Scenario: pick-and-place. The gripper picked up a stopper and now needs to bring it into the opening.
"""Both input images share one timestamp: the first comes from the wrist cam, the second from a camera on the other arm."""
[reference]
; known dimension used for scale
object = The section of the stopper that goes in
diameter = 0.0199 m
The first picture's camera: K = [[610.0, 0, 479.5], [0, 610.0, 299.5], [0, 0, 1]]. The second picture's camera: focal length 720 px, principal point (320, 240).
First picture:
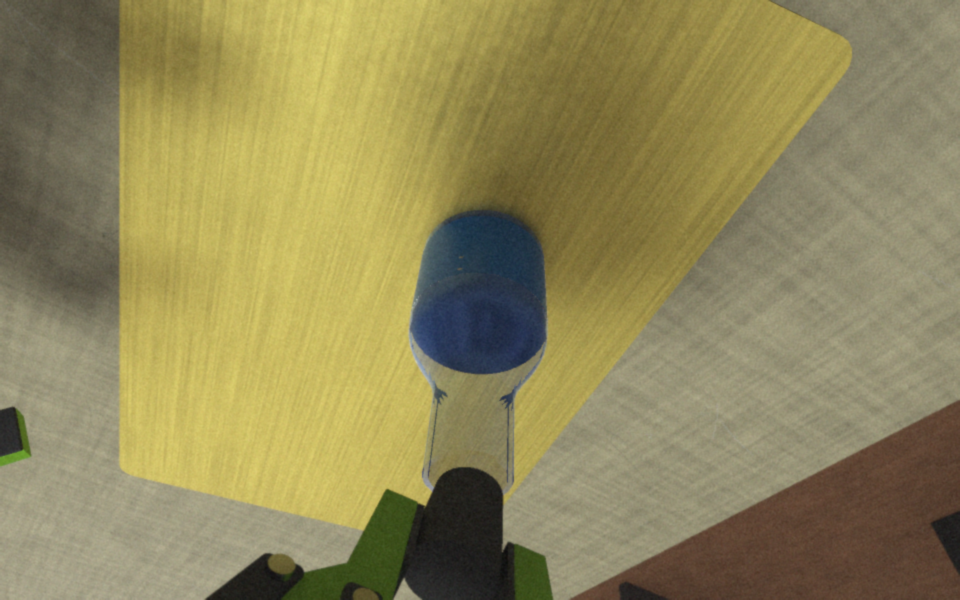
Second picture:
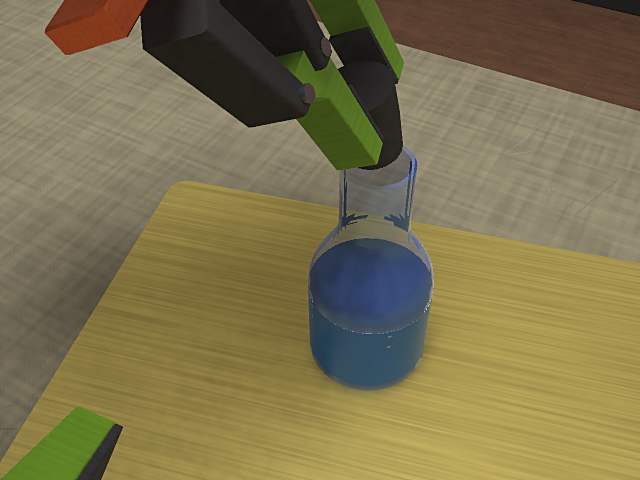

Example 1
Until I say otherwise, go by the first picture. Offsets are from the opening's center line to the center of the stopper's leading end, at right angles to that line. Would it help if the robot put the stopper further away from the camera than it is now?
Yes
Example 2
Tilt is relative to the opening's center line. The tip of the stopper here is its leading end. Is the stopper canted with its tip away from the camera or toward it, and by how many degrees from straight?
Tip away from the camera, 15°
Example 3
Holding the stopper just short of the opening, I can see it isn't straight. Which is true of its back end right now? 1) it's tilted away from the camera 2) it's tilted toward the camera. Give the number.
2
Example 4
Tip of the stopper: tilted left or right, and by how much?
Right by 6°
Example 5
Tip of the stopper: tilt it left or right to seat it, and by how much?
Left by 6°
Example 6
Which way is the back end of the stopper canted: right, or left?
It's canted left.
